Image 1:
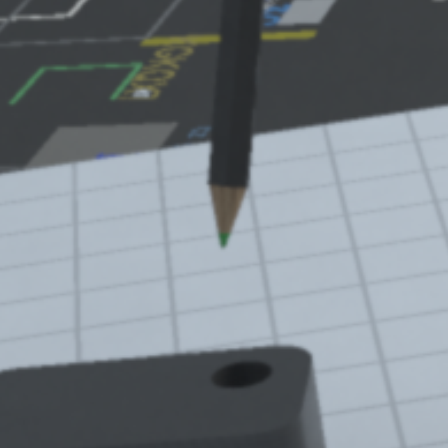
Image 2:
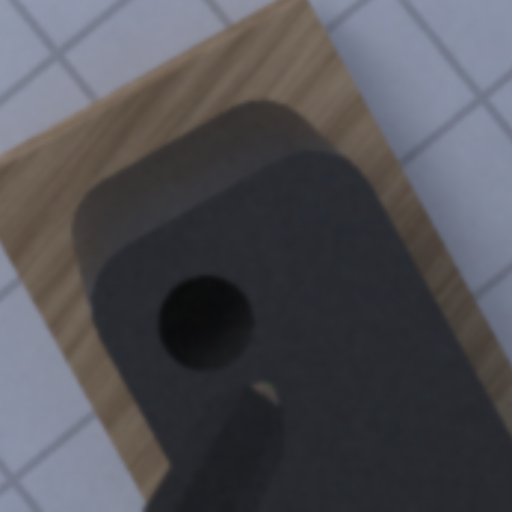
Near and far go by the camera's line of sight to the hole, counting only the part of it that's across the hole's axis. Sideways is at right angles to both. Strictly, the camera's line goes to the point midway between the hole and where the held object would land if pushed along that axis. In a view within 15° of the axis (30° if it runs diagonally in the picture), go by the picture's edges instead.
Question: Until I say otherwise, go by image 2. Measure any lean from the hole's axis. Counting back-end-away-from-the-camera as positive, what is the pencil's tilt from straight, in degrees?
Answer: -11 degrees

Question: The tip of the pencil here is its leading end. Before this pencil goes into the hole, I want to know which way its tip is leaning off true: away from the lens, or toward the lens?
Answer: Away from the lens

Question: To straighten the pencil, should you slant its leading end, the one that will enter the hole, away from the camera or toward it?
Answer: toward

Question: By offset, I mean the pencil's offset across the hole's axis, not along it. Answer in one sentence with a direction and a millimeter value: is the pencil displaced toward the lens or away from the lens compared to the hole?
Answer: It is displaced 1.3 mm toward the lens.

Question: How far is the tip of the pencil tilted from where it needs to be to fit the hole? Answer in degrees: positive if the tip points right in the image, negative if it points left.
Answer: +19°

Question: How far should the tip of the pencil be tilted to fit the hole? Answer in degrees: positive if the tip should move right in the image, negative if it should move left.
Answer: -19°

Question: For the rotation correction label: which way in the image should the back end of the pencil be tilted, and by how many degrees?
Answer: Right, 19°

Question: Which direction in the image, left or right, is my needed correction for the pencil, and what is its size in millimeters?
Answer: Left, 3.5 mm

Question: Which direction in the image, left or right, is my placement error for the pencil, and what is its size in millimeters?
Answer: Right, 3.5 mm
